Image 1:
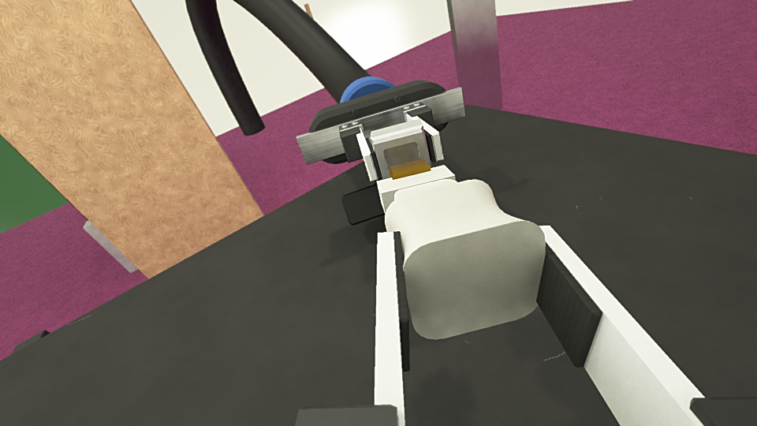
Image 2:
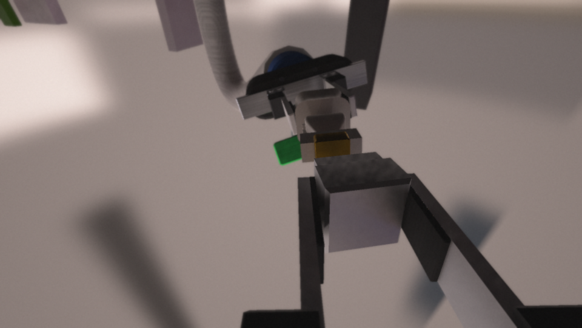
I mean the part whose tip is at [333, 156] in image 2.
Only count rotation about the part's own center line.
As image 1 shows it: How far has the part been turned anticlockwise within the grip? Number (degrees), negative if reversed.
8.2
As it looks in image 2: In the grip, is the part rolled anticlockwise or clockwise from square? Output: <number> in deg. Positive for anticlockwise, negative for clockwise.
-8.2
